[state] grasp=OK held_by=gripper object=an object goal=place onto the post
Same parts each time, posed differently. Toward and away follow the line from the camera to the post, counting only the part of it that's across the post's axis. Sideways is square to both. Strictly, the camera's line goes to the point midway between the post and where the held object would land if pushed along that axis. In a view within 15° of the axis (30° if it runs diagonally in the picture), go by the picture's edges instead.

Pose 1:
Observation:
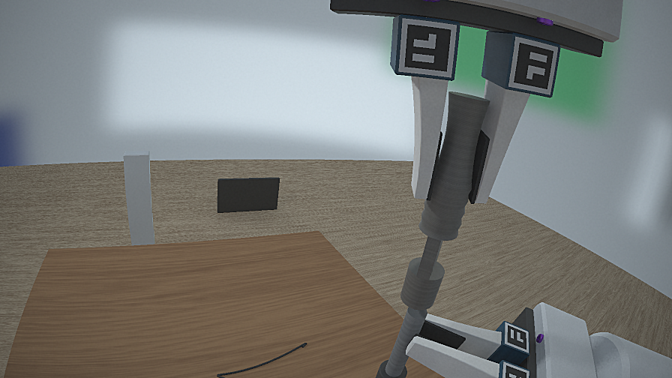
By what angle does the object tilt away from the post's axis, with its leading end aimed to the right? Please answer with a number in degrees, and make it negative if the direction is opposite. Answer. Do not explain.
1
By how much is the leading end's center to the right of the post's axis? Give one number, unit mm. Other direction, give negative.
-2.2

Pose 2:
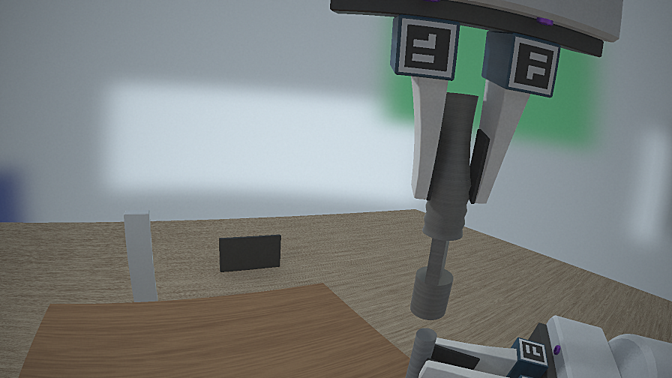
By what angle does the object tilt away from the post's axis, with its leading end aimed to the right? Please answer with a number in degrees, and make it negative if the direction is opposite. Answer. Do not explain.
0
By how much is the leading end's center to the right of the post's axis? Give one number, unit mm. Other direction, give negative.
-2.1

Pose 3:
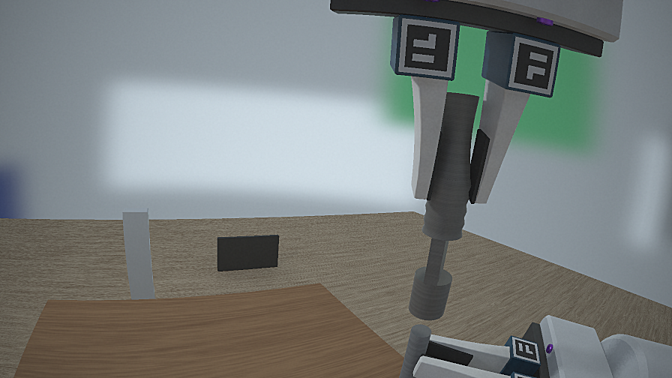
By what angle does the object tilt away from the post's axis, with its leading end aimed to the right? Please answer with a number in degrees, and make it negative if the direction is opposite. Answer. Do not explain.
0
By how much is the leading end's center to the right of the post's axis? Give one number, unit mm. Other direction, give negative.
-0.1

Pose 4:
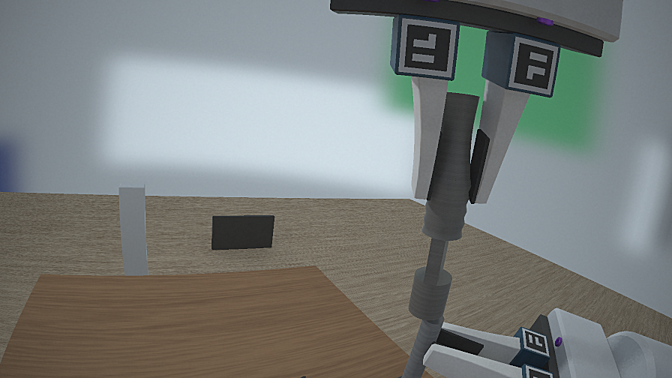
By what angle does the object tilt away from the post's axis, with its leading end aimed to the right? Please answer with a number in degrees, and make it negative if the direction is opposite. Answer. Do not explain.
4
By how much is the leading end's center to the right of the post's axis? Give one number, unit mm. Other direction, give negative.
-4.3

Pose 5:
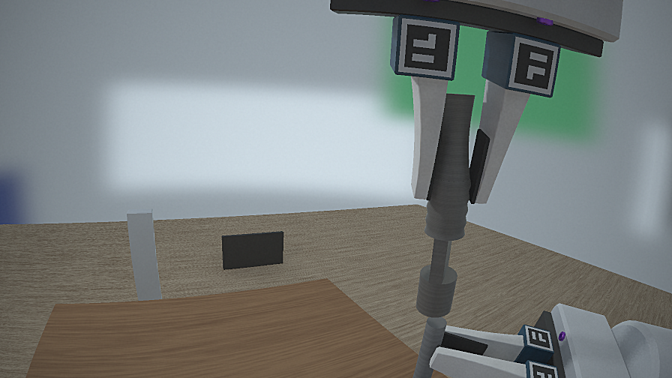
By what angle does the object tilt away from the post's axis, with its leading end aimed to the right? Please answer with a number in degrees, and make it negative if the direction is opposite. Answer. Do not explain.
2
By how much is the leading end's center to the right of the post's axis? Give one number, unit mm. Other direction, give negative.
-3.0

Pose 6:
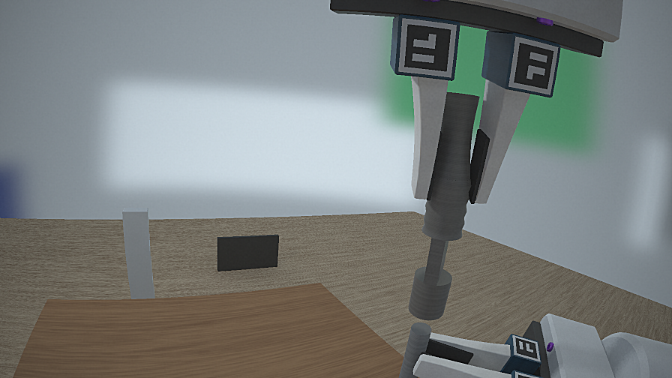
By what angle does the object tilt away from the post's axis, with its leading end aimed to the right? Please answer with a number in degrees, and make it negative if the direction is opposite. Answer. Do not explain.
0
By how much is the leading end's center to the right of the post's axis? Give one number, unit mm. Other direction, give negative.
0.0
